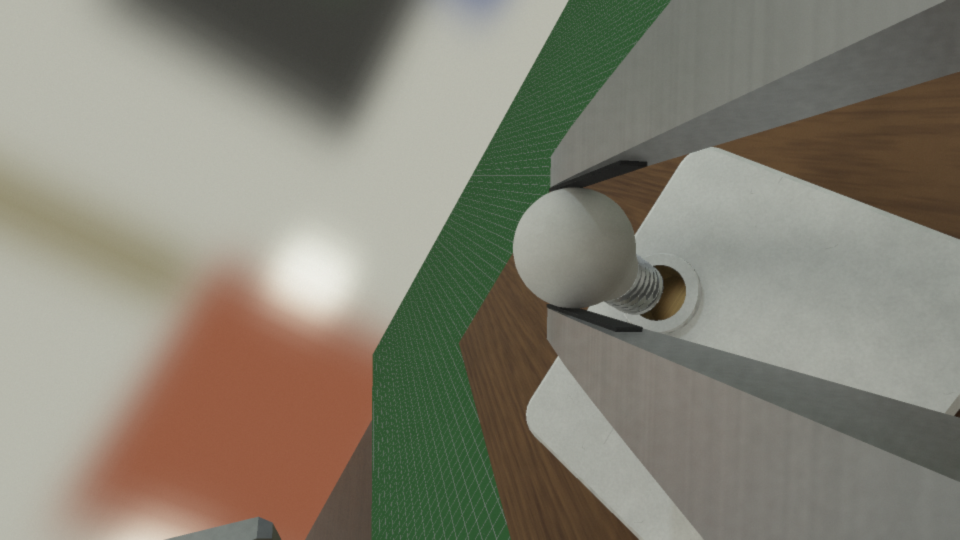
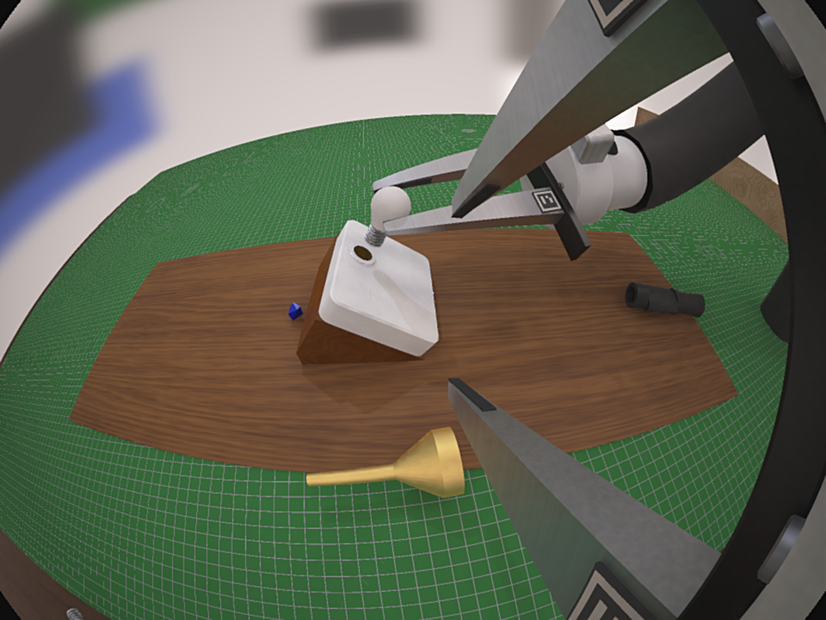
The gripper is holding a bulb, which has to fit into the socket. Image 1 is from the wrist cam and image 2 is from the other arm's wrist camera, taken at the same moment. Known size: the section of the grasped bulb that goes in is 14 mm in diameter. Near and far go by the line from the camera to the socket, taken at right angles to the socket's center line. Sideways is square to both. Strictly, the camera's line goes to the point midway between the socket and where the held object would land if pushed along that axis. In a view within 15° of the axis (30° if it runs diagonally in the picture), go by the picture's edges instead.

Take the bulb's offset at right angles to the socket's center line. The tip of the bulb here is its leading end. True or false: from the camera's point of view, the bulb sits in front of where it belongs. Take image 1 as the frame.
True
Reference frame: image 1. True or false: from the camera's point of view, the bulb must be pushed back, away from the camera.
True
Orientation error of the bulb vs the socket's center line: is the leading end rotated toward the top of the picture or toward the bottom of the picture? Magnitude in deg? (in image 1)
down, 3°
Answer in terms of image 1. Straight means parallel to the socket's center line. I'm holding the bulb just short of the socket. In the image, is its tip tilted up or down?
Down
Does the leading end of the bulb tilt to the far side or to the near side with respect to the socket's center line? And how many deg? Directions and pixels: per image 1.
near side, 7°
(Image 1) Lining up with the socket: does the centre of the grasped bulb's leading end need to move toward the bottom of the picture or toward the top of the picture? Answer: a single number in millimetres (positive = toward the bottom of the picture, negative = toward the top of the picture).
-1.6
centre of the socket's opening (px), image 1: (657, 292)
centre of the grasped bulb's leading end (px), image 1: (638, 289)
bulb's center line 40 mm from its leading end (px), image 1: (546, 230)
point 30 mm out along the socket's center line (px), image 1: (608, 266)
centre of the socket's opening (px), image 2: (363, 253)
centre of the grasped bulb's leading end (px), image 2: (372, 241)
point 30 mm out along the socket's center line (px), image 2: (384, 221)
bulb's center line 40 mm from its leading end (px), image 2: (397, 193)
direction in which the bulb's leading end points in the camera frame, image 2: [-0.45, 0.66, 0.60]
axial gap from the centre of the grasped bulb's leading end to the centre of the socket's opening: 12.8 mm
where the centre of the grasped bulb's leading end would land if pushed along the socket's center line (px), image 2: (364, 254)
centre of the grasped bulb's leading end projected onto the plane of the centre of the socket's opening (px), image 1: (656, 299)
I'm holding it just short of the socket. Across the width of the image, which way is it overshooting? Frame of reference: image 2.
To the right.
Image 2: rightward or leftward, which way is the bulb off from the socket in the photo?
rightward
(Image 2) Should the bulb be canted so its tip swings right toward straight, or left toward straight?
Left
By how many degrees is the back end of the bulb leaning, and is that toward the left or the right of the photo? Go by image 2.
7°, toward the left.
